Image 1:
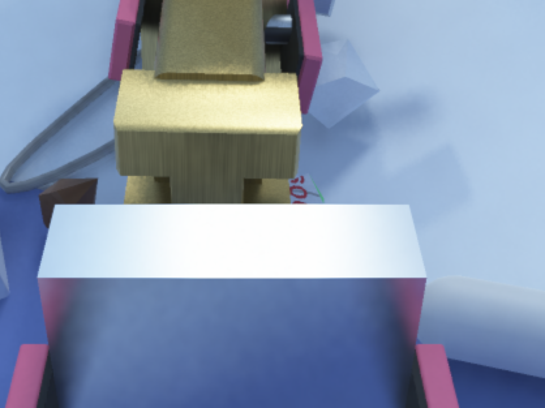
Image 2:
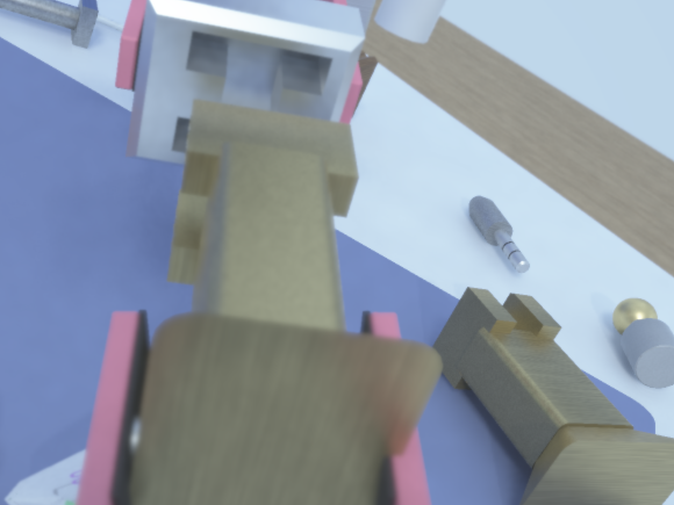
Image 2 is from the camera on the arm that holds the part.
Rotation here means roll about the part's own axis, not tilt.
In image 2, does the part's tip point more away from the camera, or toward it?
away

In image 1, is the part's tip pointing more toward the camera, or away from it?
toward

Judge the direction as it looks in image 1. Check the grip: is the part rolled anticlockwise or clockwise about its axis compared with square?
anticlockwise
